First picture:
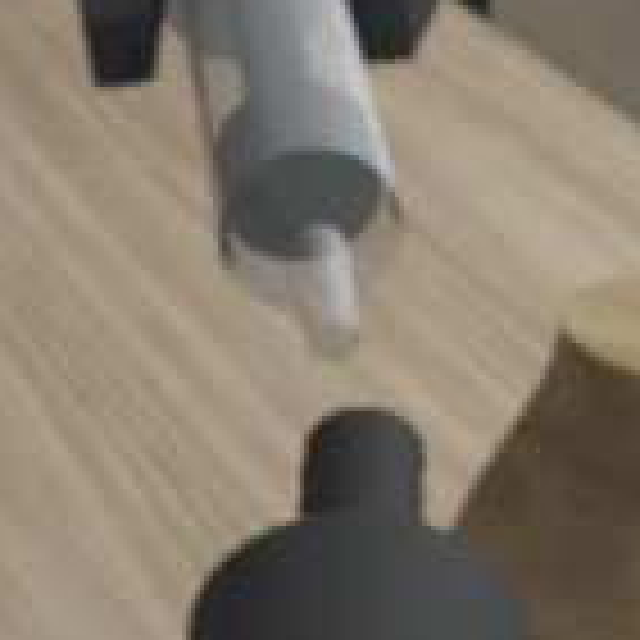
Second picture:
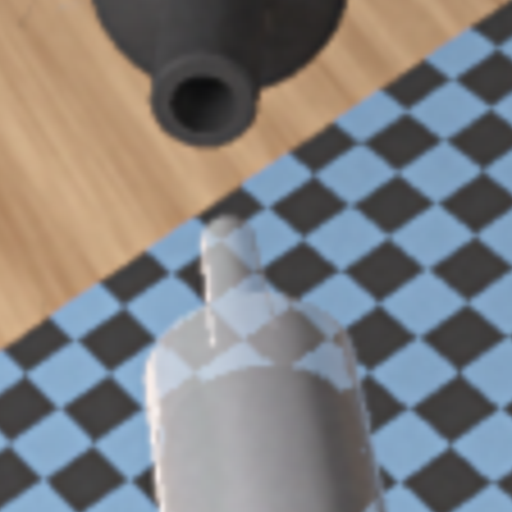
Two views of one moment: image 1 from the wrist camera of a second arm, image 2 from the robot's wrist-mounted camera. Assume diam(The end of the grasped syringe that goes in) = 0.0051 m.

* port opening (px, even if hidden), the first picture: (363, 450)
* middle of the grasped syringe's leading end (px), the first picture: (333, 342)
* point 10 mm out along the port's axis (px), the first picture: (366, 361)
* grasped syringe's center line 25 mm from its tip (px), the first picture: (297, 173)
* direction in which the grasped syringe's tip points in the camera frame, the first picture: [0.08, 0.69, -0.72]
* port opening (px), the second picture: (203, 104)
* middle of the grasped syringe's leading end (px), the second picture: (228, 238)
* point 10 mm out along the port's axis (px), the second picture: (195, 175)
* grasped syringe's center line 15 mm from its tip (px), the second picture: (249, 368)
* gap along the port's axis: 15 mm
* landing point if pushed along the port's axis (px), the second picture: (239, 127)
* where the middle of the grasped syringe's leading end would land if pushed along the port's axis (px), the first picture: (327, 474)
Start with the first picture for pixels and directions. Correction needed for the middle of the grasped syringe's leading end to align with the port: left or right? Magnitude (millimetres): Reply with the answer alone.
3 mm right
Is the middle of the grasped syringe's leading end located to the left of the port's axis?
yes
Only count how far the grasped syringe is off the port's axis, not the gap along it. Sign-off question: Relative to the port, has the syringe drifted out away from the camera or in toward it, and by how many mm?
Out away from the camera, 2 mm
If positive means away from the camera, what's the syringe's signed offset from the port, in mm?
+2 mm
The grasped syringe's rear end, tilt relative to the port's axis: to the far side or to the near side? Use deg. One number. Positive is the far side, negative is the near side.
4
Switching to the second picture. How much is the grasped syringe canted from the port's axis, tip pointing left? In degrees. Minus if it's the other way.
10
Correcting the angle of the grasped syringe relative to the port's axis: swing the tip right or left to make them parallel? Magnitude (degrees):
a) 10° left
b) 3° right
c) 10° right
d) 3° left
c
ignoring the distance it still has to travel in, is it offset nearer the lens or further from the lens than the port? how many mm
further from the lens, 2 mm
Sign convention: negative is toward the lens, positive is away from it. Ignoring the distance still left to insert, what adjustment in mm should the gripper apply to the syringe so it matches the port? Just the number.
-2
